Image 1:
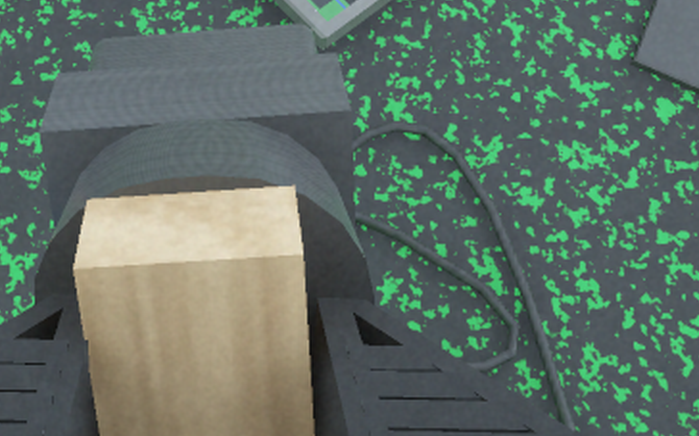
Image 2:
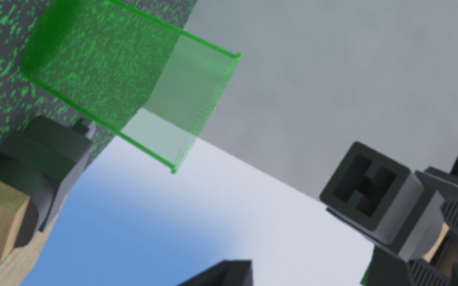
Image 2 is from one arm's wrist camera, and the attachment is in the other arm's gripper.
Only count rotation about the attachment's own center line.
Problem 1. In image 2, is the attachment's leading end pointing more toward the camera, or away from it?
Toward
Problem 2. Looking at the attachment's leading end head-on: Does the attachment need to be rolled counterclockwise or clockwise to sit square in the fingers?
Counterclockwise
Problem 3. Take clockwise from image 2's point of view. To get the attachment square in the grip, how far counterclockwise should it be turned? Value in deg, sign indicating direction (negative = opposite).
5
